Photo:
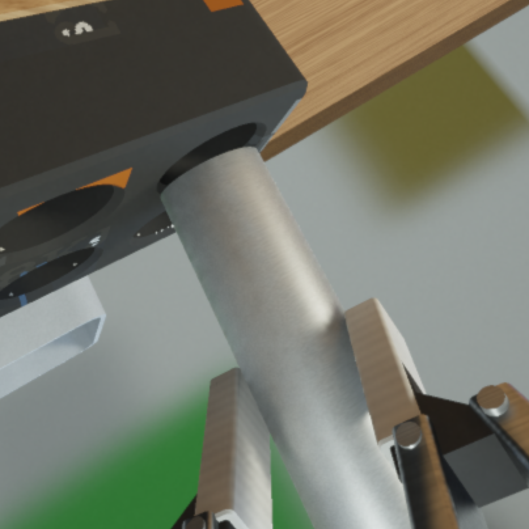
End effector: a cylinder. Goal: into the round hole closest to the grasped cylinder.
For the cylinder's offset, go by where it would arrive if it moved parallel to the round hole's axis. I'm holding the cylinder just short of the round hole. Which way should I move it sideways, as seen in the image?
Right.
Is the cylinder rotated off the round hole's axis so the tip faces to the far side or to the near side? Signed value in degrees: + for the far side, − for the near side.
-1
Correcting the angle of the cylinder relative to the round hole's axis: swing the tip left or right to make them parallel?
left
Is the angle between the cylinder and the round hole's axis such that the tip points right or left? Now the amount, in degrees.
right, 4°
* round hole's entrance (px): (212, 159)
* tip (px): (209, 174)
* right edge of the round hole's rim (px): (260, 131)
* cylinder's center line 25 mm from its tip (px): (250, 254)
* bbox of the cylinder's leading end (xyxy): [160, 147, 257, 200]
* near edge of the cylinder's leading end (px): (202, 163)
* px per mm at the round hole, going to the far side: 1.0
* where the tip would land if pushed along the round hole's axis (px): (205, 167)
